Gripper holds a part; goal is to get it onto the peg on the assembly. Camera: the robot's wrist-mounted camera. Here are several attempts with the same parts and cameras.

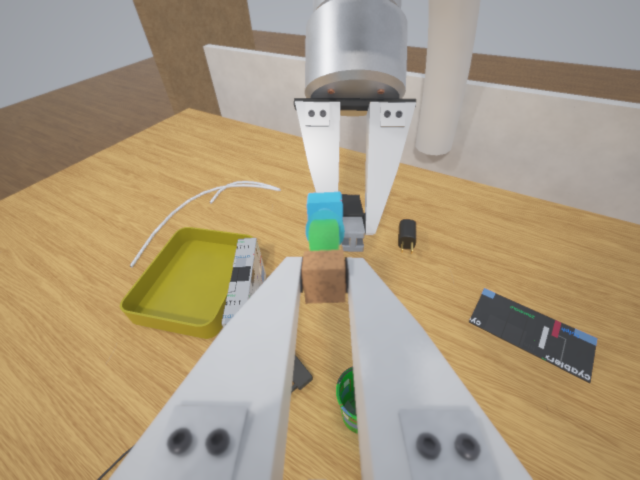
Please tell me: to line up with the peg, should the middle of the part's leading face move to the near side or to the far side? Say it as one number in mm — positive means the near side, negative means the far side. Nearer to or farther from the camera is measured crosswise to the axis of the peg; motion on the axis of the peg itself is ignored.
-26.4
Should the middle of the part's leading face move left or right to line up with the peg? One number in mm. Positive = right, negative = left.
17.1
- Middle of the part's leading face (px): (325, 207)
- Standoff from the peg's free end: 3.1 mm

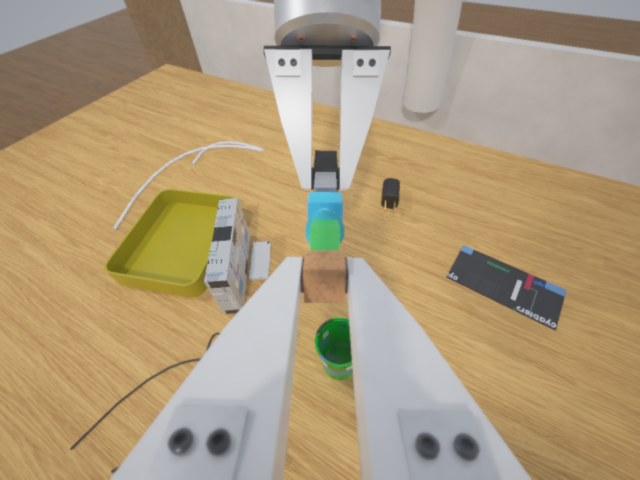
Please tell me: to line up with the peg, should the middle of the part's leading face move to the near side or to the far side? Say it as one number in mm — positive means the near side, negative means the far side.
0.0
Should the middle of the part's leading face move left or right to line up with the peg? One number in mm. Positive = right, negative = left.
0.0
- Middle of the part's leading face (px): (325, 207)
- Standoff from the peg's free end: 16.4 mm

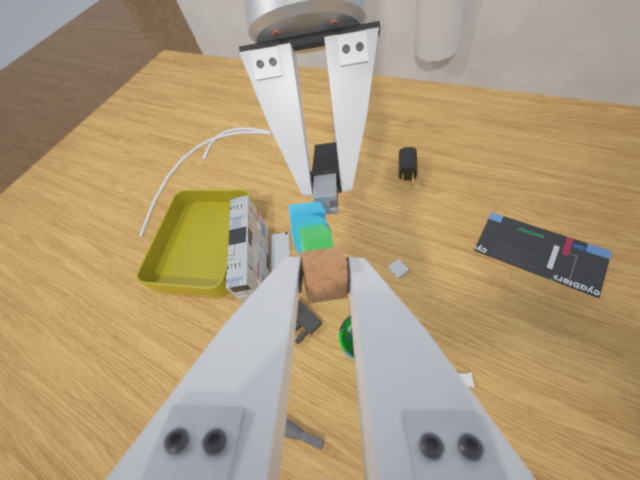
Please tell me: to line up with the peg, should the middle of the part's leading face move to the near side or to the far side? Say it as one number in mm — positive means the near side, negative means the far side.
7.3
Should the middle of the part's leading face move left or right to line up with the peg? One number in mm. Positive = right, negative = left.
11.9
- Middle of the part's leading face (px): (306, 218)
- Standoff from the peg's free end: 4.7 mm

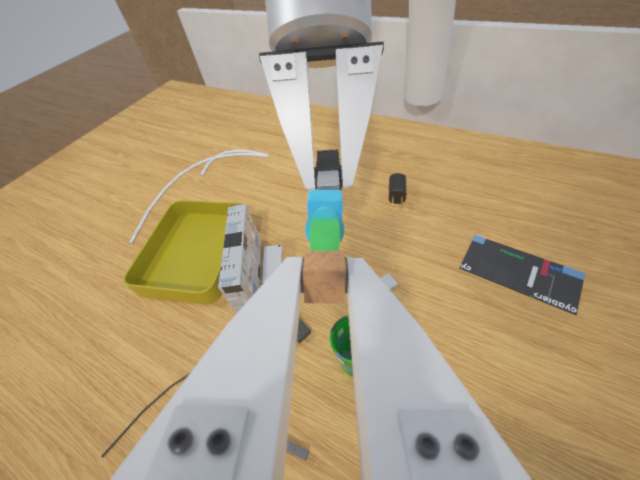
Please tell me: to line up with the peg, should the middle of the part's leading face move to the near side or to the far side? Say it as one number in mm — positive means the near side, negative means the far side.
-1.5
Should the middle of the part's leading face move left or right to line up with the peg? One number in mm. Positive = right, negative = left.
2.5
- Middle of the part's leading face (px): (325, 205)
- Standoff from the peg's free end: 19.9 mm

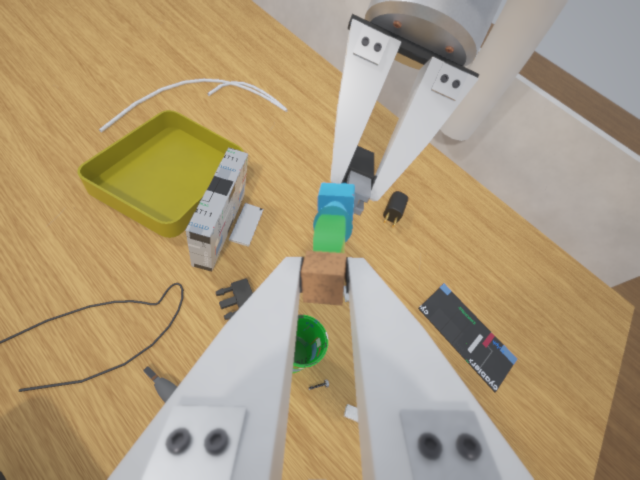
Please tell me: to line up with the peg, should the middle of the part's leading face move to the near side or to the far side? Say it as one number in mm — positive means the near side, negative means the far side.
-1.9
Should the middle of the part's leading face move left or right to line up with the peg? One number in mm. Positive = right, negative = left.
10.6
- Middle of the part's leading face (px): (337, 198)
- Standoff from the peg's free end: 0.8 mm

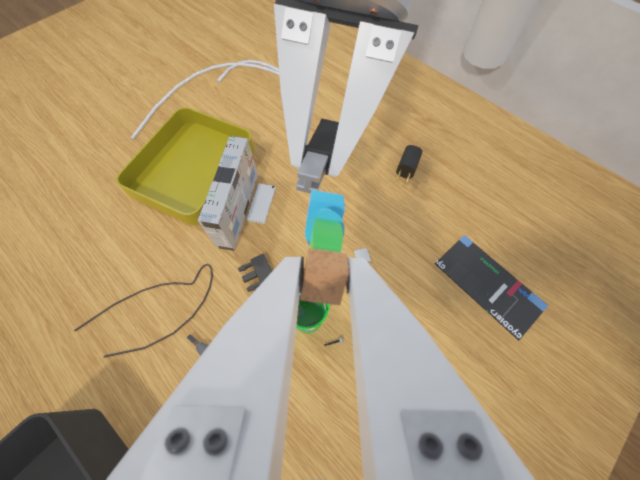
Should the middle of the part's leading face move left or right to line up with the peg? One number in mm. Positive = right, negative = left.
-16.1
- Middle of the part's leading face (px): (325, 207)
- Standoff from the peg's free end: 16.5 mm

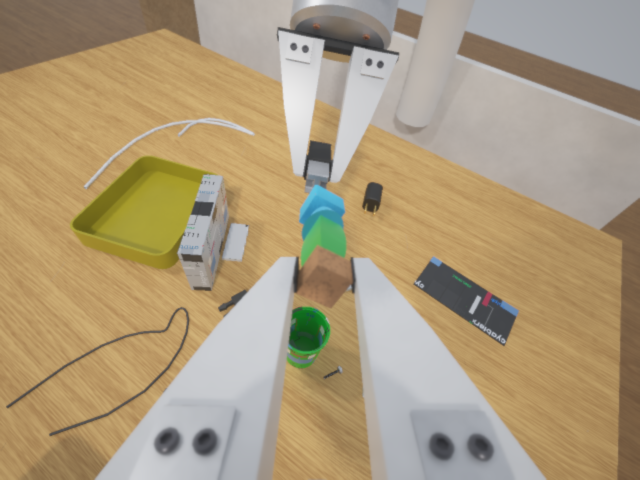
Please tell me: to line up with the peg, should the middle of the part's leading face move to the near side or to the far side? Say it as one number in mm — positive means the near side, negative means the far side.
3.2
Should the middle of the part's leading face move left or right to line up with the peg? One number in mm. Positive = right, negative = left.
-4.1
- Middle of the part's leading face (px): (321, 204)
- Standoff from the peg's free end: 25.2 mm

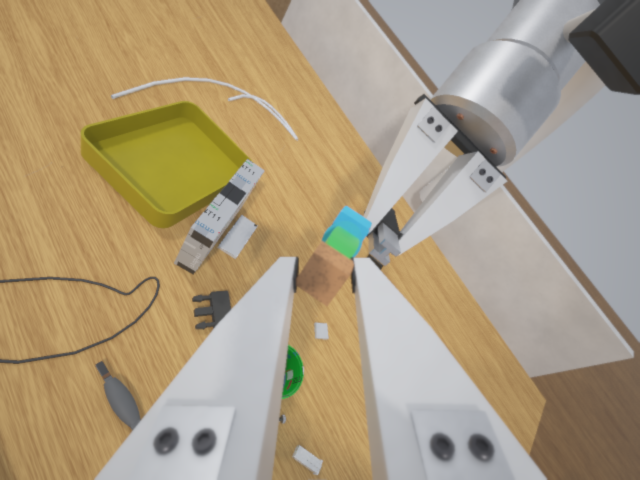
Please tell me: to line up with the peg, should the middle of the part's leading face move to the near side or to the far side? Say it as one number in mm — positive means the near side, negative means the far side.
-20.9
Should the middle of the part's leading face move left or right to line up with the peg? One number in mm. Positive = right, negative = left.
21.6
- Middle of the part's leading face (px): (350, 226)
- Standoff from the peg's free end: 2.0 mm
